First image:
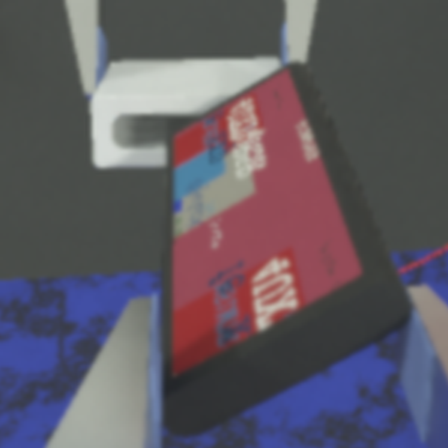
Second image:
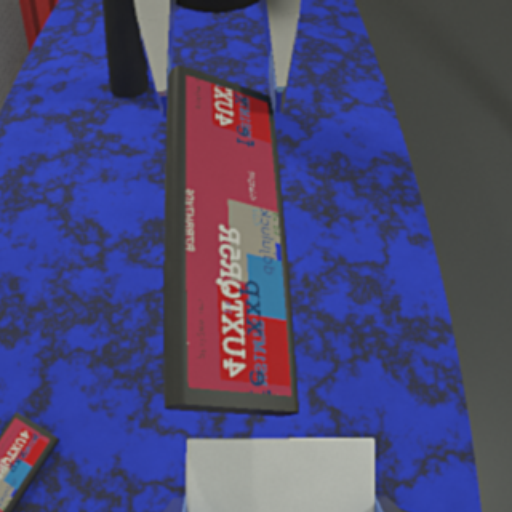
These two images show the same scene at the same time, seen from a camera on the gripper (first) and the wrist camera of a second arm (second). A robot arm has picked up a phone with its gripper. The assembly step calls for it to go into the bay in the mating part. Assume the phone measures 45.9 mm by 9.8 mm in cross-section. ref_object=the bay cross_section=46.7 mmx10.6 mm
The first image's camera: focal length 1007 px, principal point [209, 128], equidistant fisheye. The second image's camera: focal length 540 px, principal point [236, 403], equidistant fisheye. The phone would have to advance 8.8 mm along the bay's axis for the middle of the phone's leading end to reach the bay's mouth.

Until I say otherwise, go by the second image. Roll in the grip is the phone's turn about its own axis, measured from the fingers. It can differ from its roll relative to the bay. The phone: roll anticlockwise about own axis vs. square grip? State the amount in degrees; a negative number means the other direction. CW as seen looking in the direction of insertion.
30
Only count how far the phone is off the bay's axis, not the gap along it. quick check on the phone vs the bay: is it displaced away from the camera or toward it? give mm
toward the camera, 8.6 mm
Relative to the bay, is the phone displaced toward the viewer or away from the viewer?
Toward the viewer
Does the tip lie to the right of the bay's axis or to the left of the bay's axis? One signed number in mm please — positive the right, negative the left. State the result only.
-13.8
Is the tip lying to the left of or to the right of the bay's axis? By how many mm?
13.8 mm left
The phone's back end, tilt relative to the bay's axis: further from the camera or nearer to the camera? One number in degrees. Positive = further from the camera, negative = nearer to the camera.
3
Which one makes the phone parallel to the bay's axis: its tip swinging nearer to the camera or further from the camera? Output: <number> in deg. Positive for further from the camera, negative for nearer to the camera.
3
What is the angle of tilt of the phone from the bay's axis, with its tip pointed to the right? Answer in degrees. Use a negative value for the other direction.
3
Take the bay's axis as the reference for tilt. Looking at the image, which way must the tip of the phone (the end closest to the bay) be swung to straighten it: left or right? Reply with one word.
left
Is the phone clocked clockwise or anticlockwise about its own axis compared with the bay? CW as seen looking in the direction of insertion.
anticlockwise
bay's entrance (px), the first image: [190, 130]
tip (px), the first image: [239, 111]
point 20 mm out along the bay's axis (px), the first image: [188, 150]
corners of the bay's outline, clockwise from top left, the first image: [110, 115], [270, 111], [270, 146], [112, 149]
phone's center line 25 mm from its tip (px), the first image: [244, 141]
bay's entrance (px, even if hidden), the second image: [279, 441]
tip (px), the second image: [235, 410]
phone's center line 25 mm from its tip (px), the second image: [232, 333]
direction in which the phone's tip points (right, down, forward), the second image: [0.04, 0.98, -0.19]
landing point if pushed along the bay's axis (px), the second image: [235, 439]
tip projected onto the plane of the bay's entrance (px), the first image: [238, 103]
